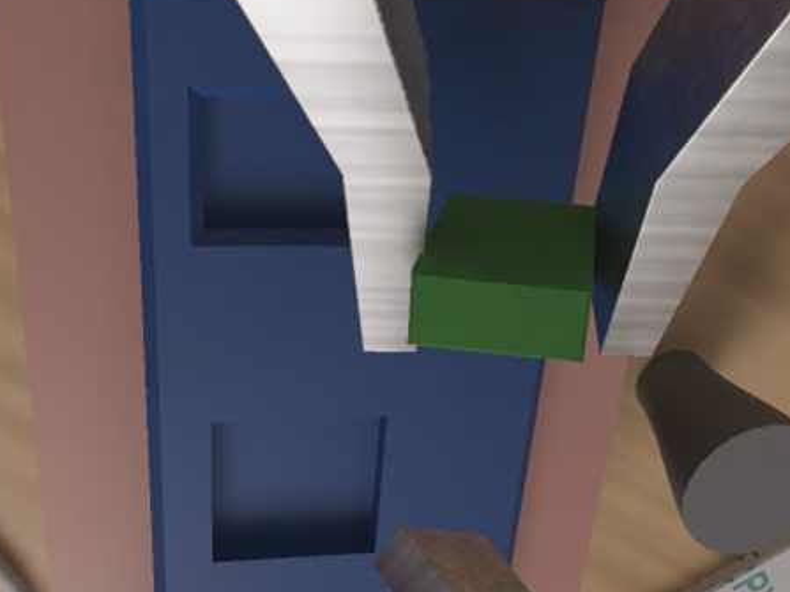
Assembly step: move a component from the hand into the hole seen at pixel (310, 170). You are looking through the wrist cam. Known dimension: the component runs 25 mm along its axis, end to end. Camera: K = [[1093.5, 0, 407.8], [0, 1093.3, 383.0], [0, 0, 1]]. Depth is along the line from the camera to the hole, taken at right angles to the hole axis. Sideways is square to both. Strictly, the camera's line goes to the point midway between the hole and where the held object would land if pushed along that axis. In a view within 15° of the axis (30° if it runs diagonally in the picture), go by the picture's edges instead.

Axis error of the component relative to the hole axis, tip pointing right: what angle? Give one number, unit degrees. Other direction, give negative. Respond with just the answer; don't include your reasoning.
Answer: 15
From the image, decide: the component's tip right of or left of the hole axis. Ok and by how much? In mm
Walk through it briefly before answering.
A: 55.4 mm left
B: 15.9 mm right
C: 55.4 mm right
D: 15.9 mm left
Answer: Tip at (519, 230), hole at (310, 170)
Gap along the axis ≈ 13.1 mm
Pushed straight in, it lands at (486, 184)
Its miss has a component of 147.7 px right
Scale that way ≈ 9.31 px/mm
Offset = 147.7 / 9.31 = 15.9 mm
So: B
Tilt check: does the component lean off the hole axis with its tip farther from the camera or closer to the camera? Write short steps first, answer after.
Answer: Tip at (519, 230)
20 mm back along its center line: (502, 297)
If it were straight, that would be at (586, 321)
The difference has a component of 52.1 px closer to the camera
At about 10.05 px/mm, that's 52.1 / 10.05 = 5.2 mm
Its tail end leans asin(5.2 / 20) = 15° that way, so its tip points farther from the camera
So: farther
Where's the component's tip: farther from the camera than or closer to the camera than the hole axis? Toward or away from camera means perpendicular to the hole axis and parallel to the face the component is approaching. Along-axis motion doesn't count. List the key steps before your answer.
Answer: Tip at (519, 230), hole at (310, 170)
Gap along the axis ≈ 13.1 mm
Pushed straight in, it lands at (486, 184)
Its miss has a component of 98.1 px farther from the camera
Scale that way ≈ 8.66 px/mm
Offset = 98.1 / 8.66 = 11.3 mm
So: farther
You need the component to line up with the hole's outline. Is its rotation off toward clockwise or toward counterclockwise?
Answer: It's off toward counterclockwise.
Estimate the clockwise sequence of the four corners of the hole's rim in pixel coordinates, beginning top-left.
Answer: (202, 100), (419, 106), (407, 234), (204, 233)
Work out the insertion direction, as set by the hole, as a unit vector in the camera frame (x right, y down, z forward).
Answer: [-0.19, -0.50, 0.84]
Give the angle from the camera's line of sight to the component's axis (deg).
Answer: 17
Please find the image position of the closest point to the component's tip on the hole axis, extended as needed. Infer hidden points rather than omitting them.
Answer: (326, 217)
